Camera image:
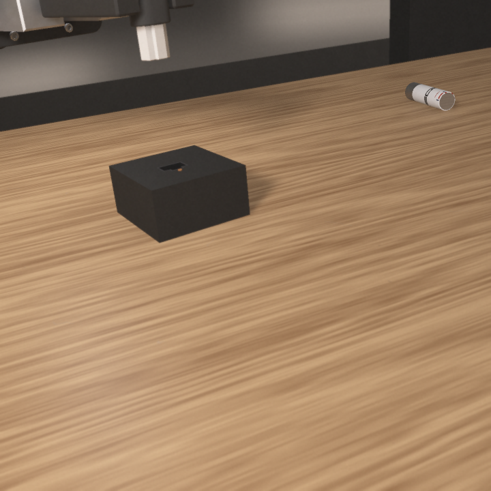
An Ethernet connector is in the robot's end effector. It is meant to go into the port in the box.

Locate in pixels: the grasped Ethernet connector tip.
(155, 58)
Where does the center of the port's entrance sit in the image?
(172, 166)
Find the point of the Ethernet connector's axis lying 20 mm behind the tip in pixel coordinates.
(149, 12)
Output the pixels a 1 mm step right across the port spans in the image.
2.0
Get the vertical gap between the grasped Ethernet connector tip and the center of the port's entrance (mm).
52.3 mm
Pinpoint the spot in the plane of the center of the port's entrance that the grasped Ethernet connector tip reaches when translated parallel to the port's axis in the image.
(171, 167)
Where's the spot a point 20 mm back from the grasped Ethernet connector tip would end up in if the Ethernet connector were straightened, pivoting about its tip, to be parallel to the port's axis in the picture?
(149, 12)
